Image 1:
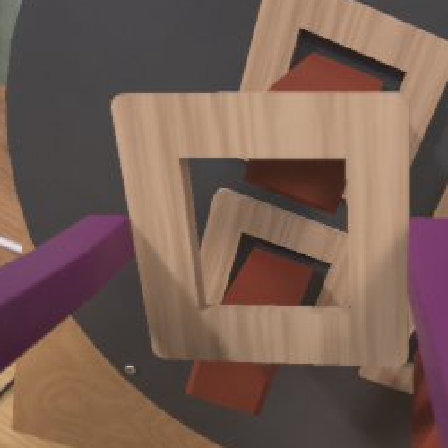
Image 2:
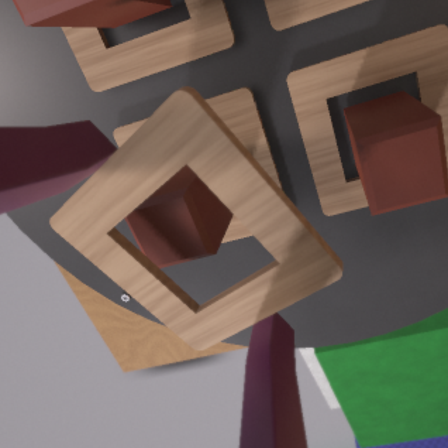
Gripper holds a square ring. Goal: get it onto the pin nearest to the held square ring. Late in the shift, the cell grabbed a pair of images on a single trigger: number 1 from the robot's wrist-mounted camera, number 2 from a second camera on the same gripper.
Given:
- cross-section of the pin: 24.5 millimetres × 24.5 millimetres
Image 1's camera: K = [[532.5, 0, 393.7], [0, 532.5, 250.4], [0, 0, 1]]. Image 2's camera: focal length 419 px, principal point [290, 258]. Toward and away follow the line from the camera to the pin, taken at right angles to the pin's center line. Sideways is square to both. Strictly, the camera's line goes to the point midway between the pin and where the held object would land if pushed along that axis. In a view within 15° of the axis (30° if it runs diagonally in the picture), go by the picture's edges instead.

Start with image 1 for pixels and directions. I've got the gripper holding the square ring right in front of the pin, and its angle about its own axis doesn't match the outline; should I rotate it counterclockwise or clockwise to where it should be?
Rotate it 22° clockwise.
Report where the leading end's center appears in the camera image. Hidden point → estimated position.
[273, 234]
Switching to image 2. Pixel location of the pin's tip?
[166, 233]
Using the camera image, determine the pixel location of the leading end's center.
[196, 240]
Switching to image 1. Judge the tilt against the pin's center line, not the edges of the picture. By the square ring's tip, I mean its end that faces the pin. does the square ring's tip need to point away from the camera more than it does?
no
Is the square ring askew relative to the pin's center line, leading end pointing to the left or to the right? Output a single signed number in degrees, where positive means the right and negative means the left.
6
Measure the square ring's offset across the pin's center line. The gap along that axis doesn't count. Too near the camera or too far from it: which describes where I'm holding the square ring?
Too far from it.
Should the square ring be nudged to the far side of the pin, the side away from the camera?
No
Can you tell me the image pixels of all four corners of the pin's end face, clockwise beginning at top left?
[272, 101], [356, 135], [328, 209], [250, 179]
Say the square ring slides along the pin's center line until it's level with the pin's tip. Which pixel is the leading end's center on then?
[287, 209]
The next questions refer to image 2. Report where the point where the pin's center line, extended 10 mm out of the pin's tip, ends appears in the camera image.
[156, 247]
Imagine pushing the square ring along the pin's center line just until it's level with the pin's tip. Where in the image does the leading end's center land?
[207, 221]
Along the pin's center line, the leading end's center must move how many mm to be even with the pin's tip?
13.8 mm
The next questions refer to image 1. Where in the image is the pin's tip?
[301, 157]
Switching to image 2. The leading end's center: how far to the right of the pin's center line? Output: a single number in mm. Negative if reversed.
13.9
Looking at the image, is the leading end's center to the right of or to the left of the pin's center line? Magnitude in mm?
13.9 mm right
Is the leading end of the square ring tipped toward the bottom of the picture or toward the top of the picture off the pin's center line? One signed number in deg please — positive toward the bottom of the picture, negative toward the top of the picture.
-7
